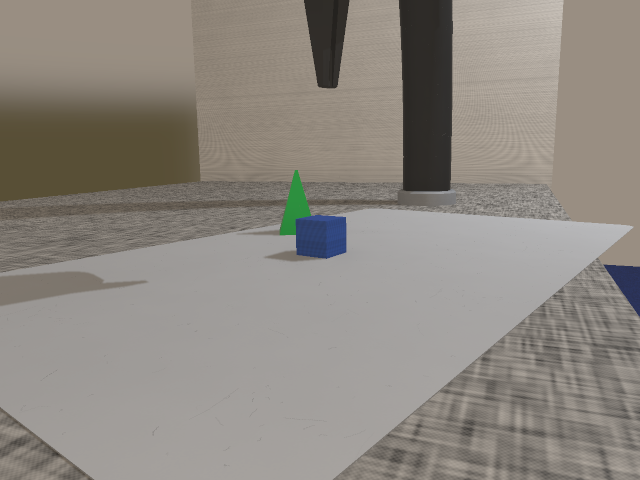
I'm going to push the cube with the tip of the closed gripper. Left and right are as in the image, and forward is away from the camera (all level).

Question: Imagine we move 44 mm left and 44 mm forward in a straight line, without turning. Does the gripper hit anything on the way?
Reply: No.
